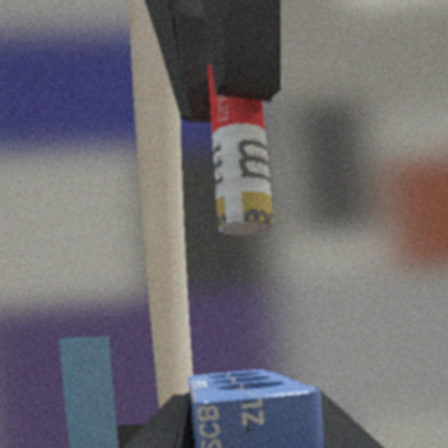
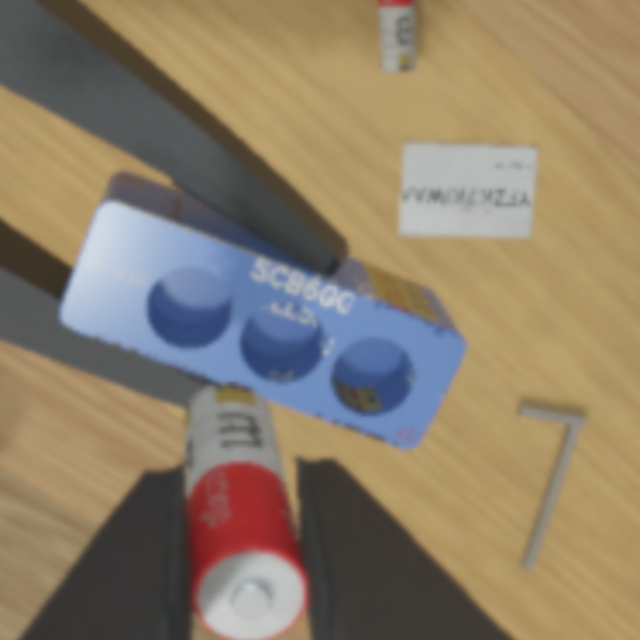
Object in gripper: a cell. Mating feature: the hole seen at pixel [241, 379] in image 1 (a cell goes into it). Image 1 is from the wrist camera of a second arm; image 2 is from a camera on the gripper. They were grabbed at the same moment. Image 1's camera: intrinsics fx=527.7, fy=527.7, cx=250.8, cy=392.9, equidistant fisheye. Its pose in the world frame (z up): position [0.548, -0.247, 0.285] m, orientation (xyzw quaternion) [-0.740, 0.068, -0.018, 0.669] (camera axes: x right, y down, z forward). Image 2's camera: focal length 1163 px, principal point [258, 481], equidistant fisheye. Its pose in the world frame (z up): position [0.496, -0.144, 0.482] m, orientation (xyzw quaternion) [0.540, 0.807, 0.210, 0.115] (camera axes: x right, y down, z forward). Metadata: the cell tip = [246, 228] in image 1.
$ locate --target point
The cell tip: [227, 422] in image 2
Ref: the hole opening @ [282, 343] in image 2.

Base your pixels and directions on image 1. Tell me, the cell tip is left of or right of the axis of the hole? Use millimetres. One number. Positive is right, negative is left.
+5
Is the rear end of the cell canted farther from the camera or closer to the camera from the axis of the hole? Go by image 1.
Farther
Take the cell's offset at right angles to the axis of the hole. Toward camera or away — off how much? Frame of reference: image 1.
10 mm toward the camera.
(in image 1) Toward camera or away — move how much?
10 mm away from the camera.
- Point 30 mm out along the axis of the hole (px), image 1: [232, 273]
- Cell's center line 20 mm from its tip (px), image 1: [240, 158]
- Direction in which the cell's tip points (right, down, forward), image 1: [0.07, 1.00, 0.07]
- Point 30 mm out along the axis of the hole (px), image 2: [293, 403]
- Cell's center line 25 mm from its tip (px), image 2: [237, 498]
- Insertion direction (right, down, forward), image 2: [-0.04, -0.45, 0.89]
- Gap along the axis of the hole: 40 mm
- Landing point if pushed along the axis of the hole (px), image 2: [223, 338]
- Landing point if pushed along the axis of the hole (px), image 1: [258, 381]
